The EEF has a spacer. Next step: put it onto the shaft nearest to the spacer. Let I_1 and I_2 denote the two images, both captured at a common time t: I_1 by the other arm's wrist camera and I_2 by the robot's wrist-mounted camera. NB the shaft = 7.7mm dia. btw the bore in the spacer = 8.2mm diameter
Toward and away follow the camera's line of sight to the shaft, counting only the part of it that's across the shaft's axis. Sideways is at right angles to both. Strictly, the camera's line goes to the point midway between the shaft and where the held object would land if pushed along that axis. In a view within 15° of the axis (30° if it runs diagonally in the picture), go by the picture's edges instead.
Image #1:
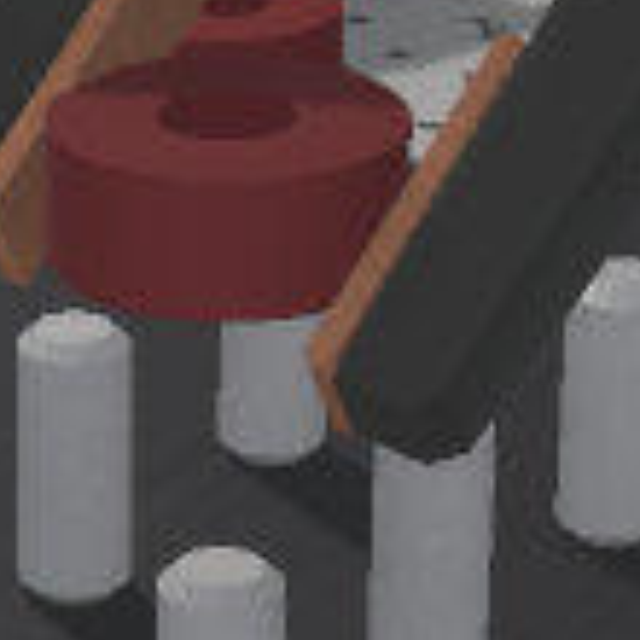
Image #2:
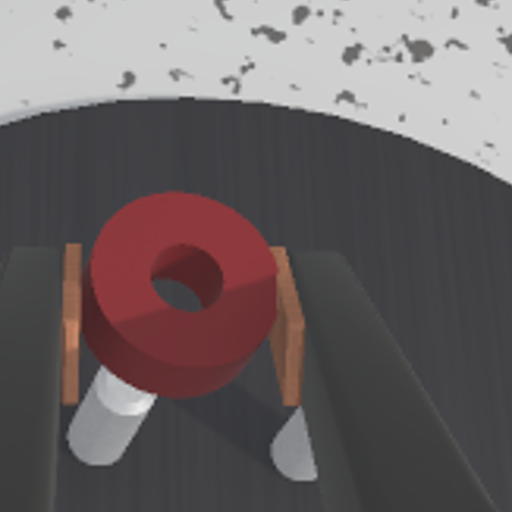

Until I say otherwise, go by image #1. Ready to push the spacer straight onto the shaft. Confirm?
Yes. It's lined up and straight, so push it straight on.
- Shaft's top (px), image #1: (221, 566)
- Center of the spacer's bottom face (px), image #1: (224, 256)
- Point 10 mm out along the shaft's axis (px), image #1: (223, 413)
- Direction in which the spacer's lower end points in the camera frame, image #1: [0.03, 0.88, 0.48]
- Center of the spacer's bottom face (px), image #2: (168, 311)
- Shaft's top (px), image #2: (128, 382)
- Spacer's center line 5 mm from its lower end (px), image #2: (179, 292)
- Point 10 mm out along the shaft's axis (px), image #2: (147, 348)
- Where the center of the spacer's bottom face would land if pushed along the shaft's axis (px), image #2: (128, 381)
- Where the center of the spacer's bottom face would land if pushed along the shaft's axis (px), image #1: (220, 566)
